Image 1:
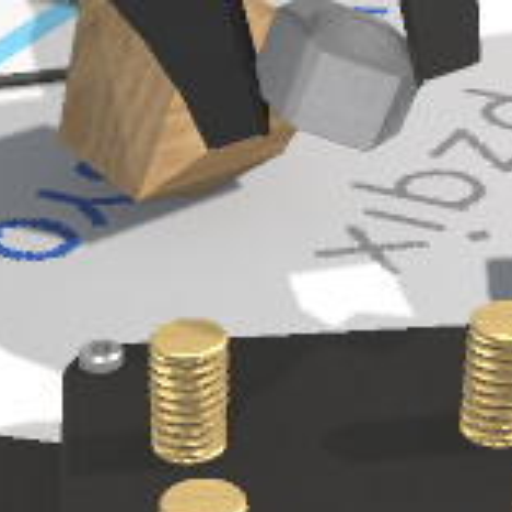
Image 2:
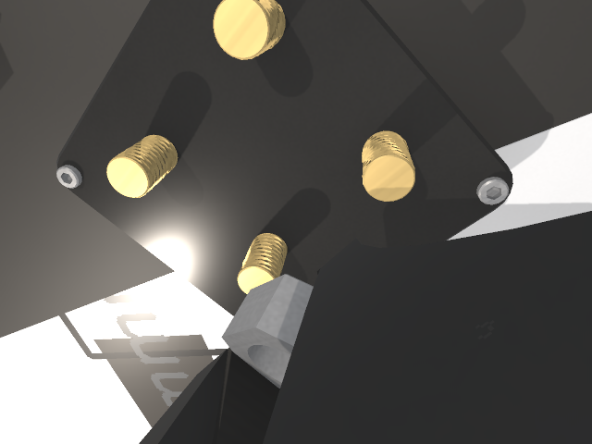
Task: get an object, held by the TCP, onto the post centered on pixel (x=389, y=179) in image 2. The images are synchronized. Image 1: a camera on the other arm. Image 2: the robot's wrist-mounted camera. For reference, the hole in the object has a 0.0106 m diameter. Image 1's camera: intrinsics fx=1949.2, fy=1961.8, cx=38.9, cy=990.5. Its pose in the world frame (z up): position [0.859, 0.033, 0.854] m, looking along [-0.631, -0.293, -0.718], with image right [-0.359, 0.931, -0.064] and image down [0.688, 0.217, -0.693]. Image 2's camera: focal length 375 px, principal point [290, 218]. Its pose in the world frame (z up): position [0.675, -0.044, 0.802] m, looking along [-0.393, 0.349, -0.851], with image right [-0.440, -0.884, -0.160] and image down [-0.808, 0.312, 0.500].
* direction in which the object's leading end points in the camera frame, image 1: [-0.30, 0.65, 0.70]
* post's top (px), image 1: [188, 336]
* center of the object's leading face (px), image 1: [323, 110]
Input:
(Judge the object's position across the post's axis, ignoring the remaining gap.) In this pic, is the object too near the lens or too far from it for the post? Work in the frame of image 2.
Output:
Too far
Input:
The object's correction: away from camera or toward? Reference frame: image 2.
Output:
Toward the camera.
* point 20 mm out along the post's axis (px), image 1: [186, 174]
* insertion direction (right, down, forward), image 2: [0.16, -0.50, 0.85]
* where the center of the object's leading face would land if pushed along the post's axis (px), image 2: [323, 219]
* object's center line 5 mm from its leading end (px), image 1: [341, 66]
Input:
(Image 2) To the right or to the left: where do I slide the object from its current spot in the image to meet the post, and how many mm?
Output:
To the right, 12.4 mm
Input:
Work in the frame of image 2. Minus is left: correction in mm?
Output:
12.4 mm
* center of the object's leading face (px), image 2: [308, 314]
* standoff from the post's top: 27.2 mm
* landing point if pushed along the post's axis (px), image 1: [314, 336]
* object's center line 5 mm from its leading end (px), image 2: [294, 345]
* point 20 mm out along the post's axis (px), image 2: [398, 237]
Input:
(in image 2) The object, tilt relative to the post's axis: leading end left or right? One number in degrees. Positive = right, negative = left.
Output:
16.0
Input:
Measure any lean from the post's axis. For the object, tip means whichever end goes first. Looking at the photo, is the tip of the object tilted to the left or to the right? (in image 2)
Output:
To the right.
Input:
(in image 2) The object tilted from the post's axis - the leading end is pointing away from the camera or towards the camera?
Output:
towards
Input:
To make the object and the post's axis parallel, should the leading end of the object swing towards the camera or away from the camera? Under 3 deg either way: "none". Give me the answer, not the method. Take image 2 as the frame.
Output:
away
